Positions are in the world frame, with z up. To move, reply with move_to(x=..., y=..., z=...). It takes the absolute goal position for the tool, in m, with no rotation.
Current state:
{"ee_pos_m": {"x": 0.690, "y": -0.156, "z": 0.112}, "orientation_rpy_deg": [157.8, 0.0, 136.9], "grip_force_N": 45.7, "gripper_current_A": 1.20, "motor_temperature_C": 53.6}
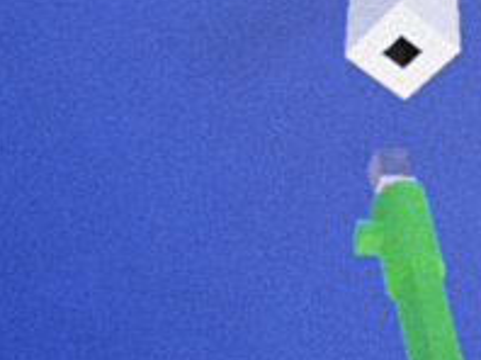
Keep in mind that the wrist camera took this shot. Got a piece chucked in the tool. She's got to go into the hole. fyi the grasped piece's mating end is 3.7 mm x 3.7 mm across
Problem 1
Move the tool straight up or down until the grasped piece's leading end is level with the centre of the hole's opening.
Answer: move_to(x=0.690, y=-0.156, z=0.092)
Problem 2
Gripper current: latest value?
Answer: 1.20 A
